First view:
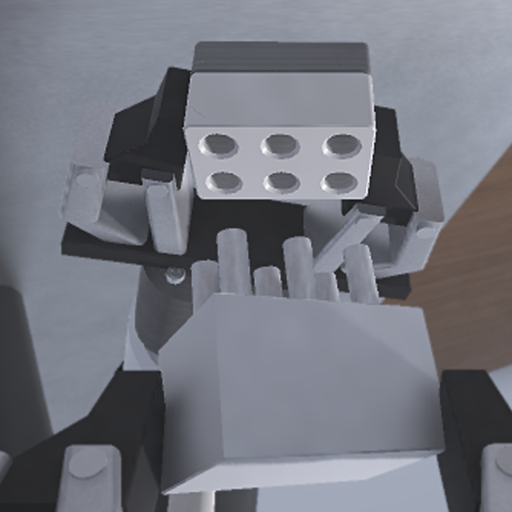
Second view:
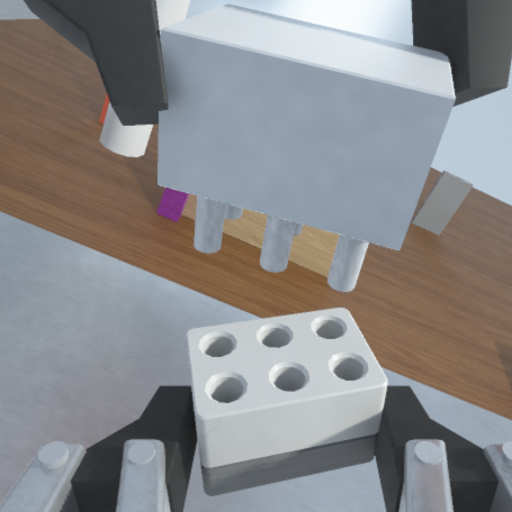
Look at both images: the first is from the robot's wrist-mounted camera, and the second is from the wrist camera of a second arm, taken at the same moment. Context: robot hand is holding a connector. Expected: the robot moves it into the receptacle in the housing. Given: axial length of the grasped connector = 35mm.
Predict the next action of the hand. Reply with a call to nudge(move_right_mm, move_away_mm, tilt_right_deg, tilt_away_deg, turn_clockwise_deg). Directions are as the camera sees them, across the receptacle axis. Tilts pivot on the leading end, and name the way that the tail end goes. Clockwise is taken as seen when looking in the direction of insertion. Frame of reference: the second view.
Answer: nudge(0.4, -3.6, -8, 3, -28)
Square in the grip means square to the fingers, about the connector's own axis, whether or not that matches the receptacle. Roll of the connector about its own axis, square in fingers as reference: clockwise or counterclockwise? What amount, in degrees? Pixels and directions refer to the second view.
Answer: clockwise, 28°
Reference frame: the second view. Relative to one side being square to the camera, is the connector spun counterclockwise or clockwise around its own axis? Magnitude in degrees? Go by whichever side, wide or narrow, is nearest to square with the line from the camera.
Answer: clockwise, 8°
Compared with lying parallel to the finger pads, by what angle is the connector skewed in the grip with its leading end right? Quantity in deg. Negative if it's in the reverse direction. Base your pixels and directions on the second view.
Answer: -7
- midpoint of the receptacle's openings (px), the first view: (281, 165)
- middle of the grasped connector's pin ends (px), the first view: (281, 257)
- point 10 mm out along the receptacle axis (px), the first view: (280, 206)
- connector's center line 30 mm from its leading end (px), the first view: (302, 434)
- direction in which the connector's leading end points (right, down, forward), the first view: [-0.13, -0.85, 0.51]
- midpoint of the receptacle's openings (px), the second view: (281, 354)
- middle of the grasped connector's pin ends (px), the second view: (281, 245)
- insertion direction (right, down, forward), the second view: [-0.02, 0.85, 0.53]
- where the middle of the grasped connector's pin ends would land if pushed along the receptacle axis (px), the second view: (280, 342)
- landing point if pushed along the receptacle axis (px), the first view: (283, 154)
